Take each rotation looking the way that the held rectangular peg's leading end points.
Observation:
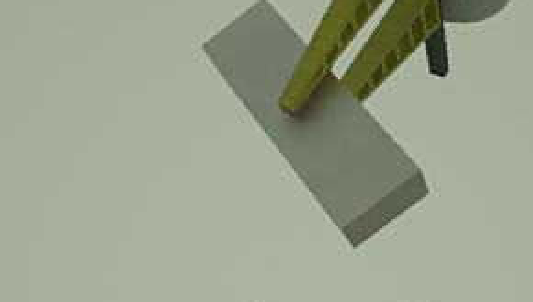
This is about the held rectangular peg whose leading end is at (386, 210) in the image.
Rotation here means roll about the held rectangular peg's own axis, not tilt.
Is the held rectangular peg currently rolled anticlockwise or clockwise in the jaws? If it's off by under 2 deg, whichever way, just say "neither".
clockwise
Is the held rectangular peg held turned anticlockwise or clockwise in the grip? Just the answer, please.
clockwise
